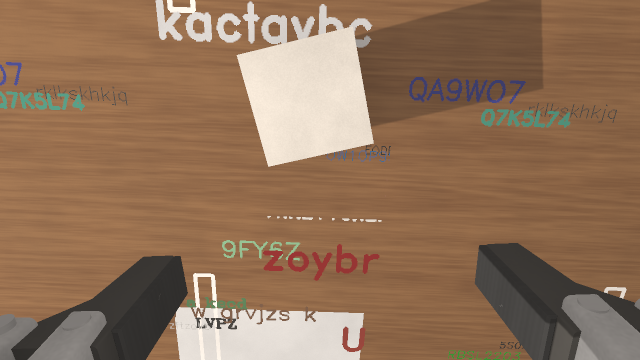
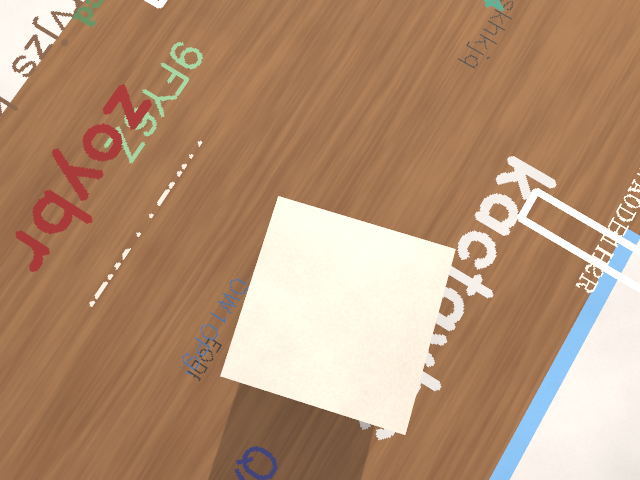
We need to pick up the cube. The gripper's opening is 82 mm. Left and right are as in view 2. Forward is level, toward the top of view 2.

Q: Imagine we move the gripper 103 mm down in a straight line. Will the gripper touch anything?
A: No.
